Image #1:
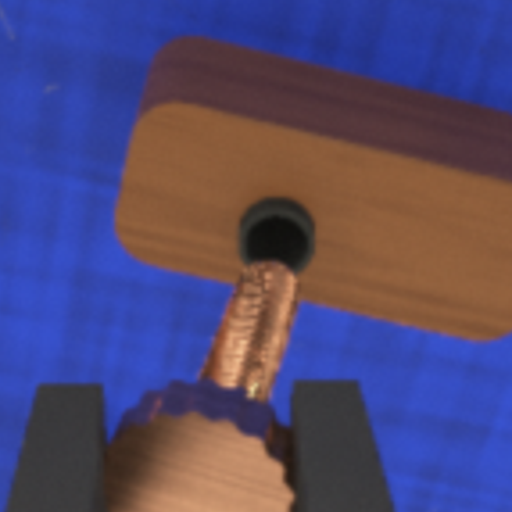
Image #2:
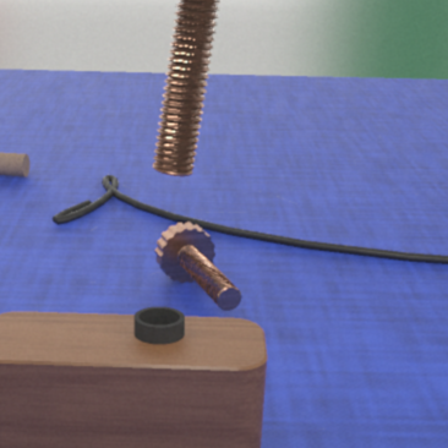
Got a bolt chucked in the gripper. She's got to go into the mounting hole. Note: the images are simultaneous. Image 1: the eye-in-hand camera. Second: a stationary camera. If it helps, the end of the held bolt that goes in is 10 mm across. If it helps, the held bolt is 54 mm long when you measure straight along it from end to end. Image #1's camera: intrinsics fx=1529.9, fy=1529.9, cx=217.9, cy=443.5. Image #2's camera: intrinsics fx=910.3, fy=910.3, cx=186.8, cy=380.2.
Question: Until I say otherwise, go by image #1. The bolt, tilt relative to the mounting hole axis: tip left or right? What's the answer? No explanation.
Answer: right
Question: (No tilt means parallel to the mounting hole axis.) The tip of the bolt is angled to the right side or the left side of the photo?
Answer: It is angled to the right side.
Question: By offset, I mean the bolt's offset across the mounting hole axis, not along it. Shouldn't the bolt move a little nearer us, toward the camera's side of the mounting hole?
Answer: No
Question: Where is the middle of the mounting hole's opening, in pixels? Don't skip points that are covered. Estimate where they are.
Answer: (276, 244)
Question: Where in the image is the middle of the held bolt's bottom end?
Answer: (269, 289)
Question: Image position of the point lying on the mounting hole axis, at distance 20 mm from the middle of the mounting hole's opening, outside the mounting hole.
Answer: (273, 297)
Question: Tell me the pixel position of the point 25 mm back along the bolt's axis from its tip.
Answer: (239, 373)
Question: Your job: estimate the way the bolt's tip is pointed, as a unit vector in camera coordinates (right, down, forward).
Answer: [0.19, -0.54, 0.82]
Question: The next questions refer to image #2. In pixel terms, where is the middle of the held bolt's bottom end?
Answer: (172, 170)
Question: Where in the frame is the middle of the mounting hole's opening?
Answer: (159, 316)
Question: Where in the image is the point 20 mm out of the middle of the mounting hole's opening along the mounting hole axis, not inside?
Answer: (160, 246)
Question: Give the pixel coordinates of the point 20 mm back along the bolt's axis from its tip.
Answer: (185, 84)
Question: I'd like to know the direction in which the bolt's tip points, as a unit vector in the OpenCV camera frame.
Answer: [-0.16, 0.88, 0.44]
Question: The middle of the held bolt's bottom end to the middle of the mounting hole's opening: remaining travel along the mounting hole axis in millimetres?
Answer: 43.9 mm
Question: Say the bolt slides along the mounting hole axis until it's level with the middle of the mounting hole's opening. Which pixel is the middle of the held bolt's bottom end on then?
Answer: (170, 338)
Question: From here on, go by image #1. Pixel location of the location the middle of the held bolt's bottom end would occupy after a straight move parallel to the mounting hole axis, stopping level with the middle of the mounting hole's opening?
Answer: (276, 170)
